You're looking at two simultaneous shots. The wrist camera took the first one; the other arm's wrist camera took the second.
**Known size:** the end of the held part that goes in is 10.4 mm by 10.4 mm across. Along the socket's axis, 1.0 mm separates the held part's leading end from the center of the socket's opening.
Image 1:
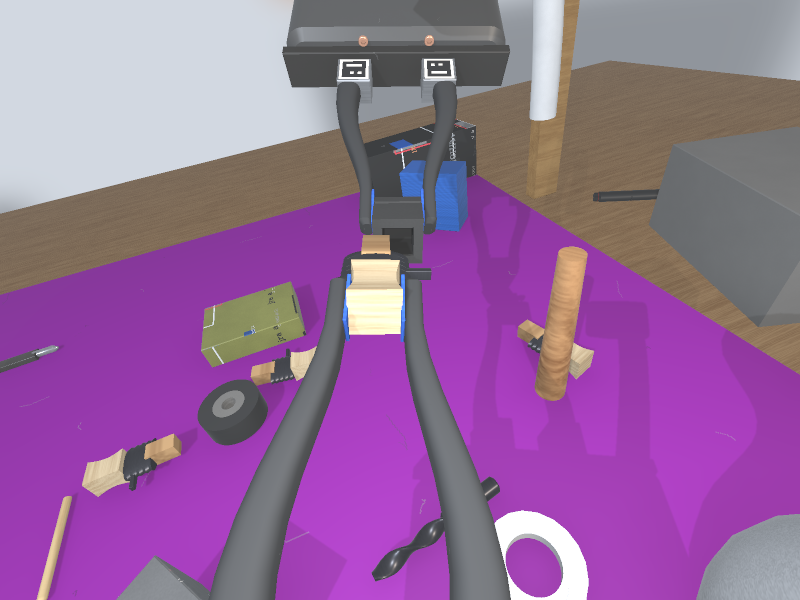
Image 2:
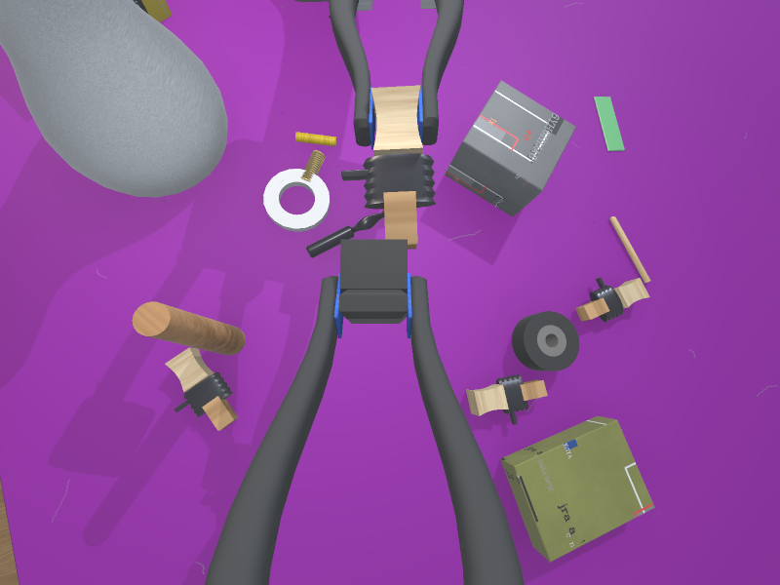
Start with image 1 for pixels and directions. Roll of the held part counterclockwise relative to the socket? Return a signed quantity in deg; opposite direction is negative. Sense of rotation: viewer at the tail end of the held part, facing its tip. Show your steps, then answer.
Across its tip, its midline runs from (364, 246) to (388, 246)
Matched to the socket, that would run from (364, 247) to (388, 246)
So it's rolled about 2° clockwise
=> -2
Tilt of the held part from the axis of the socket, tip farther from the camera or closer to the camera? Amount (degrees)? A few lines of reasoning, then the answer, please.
If it were straight, the held part would be seen about 30° from end-on
It's seen about 22° from end-on
Its tail end leans 30 - 22 = 8° closer to the camera, so its tip points farther from the camera
=> farther, 8°
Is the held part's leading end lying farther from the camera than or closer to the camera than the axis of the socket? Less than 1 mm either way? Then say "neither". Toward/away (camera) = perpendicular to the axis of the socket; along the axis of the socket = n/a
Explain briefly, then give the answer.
Image 1: tip at (376, 246), socket at (398, 242)
Image 2: tip at (401, 247), socket at (375, 248)
Let g be the gap along the axis, d the offset away from image 1's camera, and s the offset to the right in image 1
s ≈ -8.6 mm
In image 1 it looks 1.8 mm out along the axis: 0.48 g + 0.87 d + 0.05 s = 1.8
In image 2 it looks 0.6 mm out along the axis: 0.96 g - 0.29 d - 0.03 s = 0.6
Solving: g = 1.0 mm, d = 2.0 mm
=> farther
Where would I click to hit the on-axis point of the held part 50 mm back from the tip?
(374, 311)
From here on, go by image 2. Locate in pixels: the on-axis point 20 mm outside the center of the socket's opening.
(375, 192)
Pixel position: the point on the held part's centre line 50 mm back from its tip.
(395, 101)
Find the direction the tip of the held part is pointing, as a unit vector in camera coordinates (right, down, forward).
[0.04, 1.00, -0.04]
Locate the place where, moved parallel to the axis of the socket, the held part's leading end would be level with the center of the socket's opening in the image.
(401, 250)
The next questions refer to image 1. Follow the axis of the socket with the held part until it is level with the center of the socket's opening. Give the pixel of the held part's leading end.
(376, 245)
